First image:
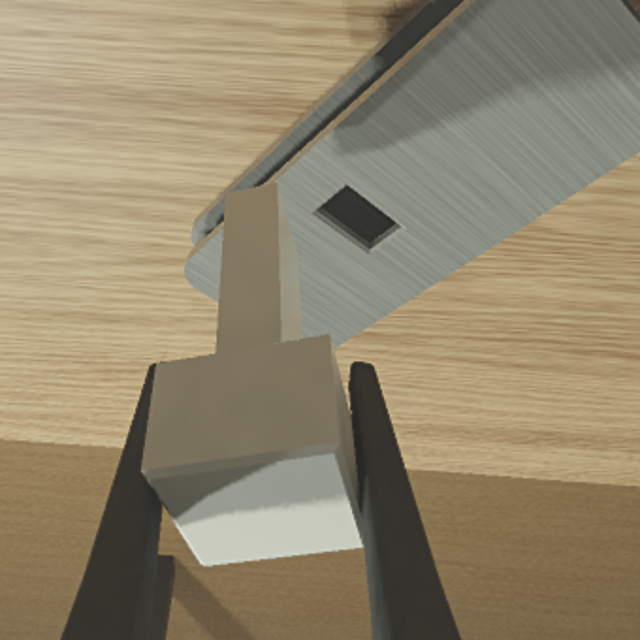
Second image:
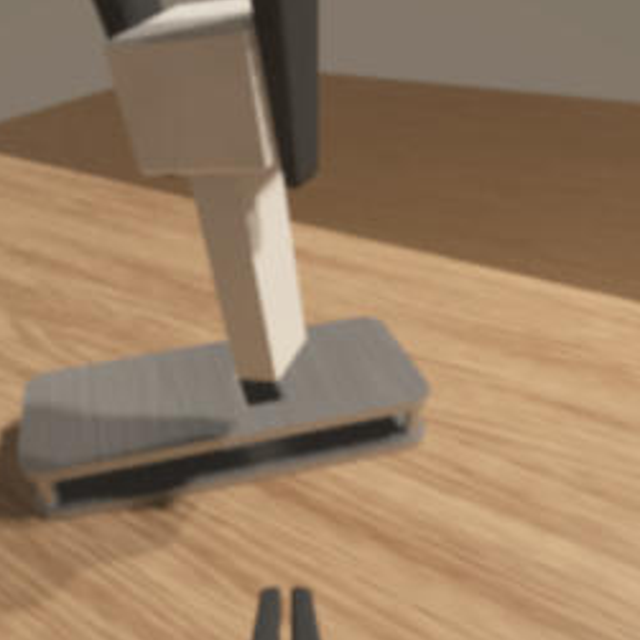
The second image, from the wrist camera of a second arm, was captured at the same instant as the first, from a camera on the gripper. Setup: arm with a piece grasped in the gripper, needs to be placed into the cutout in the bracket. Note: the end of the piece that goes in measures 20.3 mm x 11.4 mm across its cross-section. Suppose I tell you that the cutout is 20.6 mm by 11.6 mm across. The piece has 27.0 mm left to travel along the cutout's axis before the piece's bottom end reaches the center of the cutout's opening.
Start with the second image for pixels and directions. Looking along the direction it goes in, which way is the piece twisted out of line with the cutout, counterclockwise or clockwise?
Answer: It's twisted 35.9° clockwise out of line.
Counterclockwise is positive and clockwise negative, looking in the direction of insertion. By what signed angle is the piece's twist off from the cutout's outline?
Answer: -35.9°
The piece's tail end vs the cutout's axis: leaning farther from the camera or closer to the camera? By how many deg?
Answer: Closer, 0.7°
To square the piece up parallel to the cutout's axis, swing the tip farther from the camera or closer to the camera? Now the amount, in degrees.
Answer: Closer, 0.7°
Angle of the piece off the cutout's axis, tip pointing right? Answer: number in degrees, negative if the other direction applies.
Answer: +5.3
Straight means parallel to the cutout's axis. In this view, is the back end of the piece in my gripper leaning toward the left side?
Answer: Yes
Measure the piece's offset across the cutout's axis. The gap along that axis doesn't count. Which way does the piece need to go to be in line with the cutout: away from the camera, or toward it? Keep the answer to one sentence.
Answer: It needs to go away from the camera.
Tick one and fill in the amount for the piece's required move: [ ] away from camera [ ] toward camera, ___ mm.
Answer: Away from camera, 31.5 mm
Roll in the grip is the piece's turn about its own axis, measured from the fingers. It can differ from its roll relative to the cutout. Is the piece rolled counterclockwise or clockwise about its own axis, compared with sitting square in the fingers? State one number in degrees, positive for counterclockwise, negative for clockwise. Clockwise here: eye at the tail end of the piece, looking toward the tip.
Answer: +13.9
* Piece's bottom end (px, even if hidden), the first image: (262, 223)
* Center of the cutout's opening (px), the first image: (359, 220)
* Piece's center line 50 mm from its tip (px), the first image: (262, 399)
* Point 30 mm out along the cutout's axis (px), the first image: (362, 302)
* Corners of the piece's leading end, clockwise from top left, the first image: (228, 193), (275, 183), (295, 252), (251, 261)
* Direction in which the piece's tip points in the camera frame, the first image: [0.00, -0.70, 0.71]
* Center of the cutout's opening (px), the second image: (258, 384)
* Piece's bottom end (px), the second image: (272, 359)
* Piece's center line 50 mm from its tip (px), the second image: (232, 149)
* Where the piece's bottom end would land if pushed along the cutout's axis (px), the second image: (279, 441)
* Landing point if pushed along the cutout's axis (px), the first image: (269, 151)
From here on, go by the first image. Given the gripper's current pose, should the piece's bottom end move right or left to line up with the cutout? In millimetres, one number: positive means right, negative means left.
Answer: +23.3
